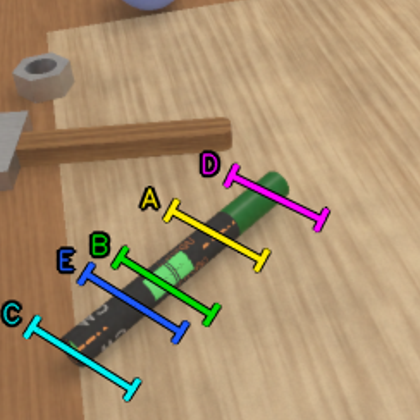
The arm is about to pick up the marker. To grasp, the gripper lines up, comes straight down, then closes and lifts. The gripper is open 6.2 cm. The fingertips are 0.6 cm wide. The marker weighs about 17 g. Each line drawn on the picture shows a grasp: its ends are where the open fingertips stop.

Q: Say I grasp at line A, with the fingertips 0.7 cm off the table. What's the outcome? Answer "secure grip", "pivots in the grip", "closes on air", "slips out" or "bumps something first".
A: secure grip
